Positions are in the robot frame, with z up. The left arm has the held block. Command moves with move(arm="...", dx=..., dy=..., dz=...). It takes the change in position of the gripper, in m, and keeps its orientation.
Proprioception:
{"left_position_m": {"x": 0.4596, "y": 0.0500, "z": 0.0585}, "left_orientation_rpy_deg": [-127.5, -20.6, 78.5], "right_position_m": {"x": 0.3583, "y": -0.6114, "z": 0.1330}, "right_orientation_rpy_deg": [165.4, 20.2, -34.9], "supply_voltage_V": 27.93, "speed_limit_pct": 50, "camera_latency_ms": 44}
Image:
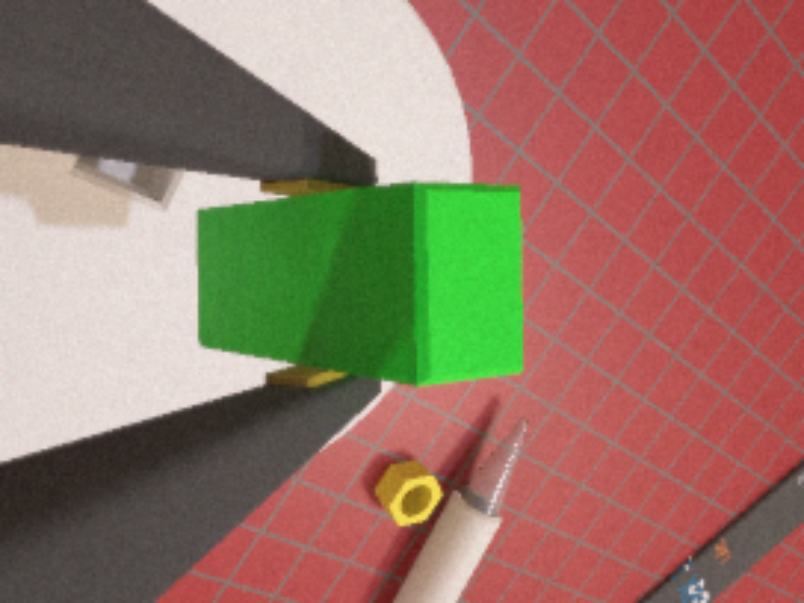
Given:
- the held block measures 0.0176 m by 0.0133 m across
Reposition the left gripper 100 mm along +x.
move(arm="left", dx=0.1000, dy=0.0000, dz=0.0000)
